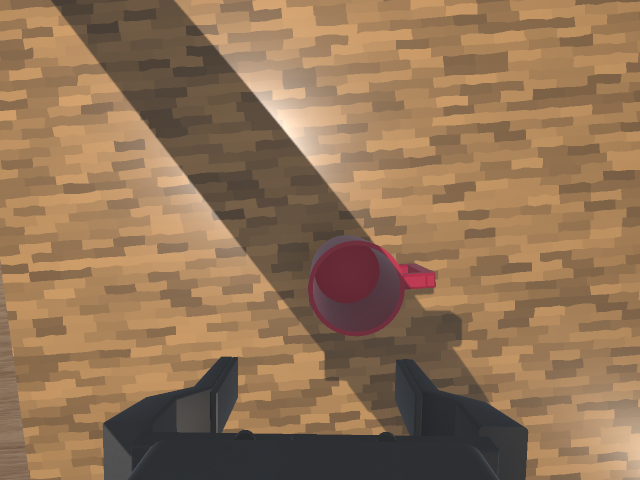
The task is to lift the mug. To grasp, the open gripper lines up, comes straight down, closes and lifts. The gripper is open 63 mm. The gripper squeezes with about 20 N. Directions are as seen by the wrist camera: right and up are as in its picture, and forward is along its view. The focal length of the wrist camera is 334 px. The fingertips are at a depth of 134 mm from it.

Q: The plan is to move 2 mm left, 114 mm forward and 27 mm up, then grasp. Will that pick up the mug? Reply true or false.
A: true

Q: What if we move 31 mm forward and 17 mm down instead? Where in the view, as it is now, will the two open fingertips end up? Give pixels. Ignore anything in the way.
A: (253, 384) and (380, 386)

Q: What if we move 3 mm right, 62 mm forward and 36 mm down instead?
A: (269, 394) and (376, 395)

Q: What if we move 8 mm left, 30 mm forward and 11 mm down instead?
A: (236, 374) and (364, 376)
